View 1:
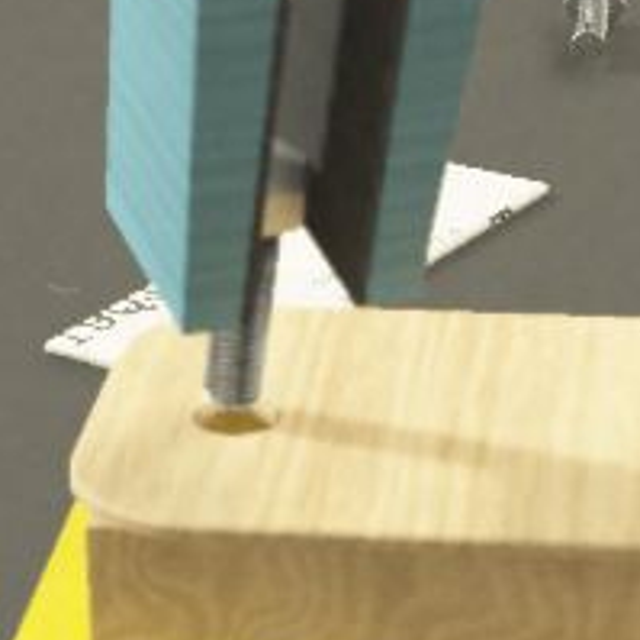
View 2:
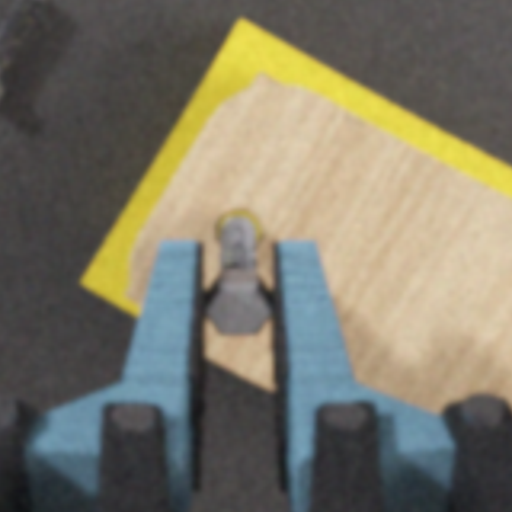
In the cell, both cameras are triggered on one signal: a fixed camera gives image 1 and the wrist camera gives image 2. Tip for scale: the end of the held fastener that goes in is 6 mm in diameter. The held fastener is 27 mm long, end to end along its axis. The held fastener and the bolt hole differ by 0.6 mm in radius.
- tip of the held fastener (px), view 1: [232, 392]
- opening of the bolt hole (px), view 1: [236, 416]
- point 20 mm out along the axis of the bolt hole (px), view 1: [231, 224]
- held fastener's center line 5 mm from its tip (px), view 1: [236, 351]
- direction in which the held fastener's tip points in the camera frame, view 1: [-0.09, 0.78, 0.62]
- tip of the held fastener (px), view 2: [238, 229]
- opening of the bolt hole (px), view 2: [239, 231]
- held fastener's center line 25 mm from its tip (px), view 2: [238, 305]
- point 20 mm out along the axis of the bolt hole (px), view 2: [236, 257]
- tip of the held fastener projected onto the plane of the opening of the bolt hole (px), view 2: [238, 227]
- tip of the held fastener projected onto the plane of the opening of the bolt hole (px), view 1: [232, 413]
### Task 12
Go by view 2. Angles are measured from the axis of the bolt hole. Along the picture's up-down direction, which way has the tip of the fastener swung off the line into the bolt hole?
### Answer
Upward
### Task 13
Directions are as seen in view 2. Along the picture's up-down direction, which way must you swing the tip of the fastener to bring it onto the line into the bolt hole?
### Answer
Downward
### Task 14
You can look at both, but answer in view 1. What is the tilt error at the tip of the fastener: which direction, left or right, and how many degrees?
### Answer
Left, 7°
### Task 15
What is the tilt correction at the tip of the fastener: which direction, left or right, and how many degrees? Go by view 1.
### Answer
Right, 7°
